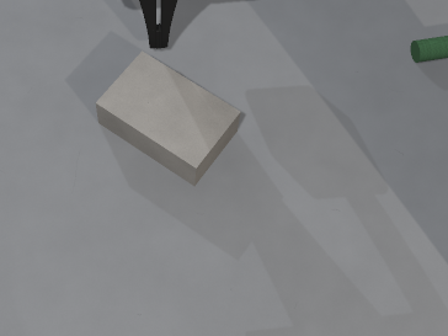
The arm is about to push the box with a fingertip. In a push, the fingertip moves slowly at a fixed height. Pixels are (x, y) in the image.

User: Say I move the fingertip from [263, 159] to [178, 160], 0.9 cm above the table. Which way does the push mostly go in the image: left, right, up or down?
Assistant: left

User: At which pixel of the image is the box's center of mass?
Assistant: [167, 117]

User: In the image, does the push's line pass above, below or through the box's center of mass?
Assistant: Below it

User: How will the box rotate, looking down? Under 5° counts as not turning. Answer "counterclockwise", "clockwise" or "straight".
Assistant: clockwise
